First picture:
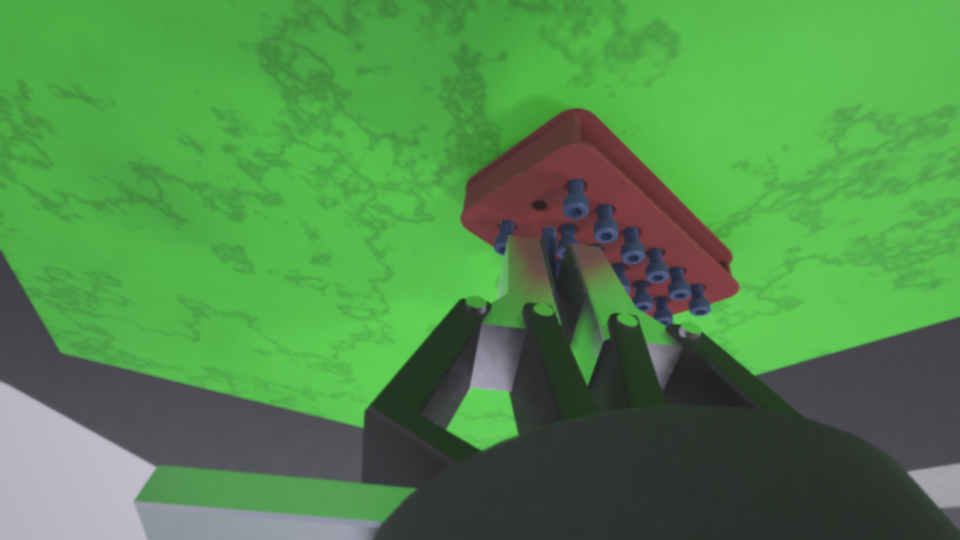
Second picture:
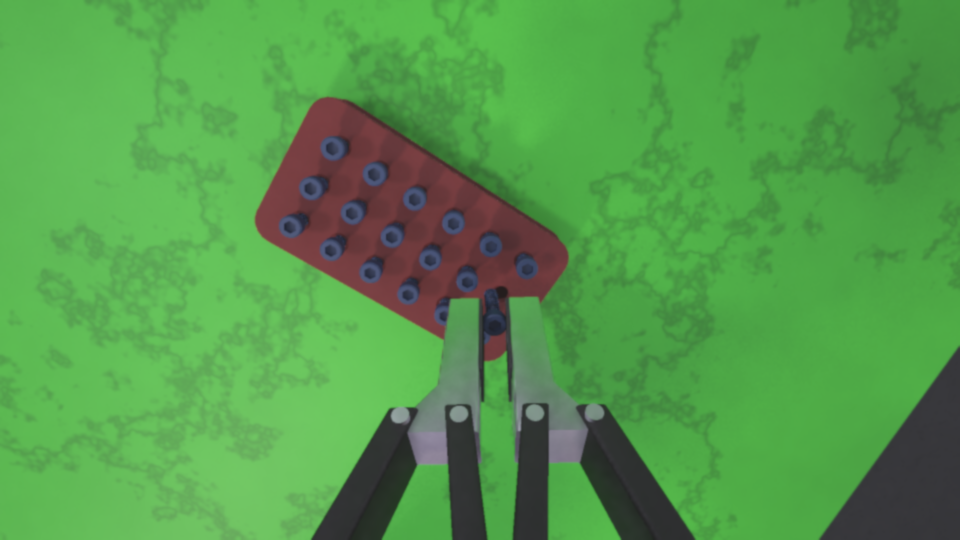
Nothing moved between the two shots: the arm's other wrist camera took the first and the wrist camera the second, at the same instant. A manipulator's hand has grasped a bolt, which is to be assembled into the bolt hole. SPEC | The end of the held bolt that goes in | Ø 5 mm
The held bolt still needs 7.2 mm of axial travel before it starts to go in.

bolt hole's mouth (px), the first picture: (539, 207)
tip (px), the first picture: (549, 230)
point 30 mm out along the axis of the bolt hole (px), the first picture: (535, 281)
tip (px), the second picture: (490, 294)
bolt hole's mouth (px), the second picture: (501, 293)
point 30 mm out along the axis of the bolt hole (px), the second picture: (508, 325)
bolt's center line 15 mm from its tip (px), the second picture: (492, 311)
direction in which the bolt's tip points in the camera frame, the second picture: [-0.03, -0.34, 0.94]
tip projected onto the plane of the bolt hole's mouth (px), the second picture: (489, 287)
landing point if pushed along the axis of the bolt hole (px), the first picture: (550, 214)
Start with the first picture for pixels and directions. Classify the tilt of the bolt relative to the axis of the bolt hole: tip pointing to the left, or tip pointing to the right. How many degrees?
1° left
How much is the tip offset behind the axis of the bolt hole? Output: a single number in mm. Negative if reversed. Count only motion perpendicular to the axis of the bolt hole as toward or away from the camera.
+3.4
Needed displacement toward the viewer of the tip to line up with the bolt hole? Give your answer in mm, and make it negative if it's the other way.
+3.4
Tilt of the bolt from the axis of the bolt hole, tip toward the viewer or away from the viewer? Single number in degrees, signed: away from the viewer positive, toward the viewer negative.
+2
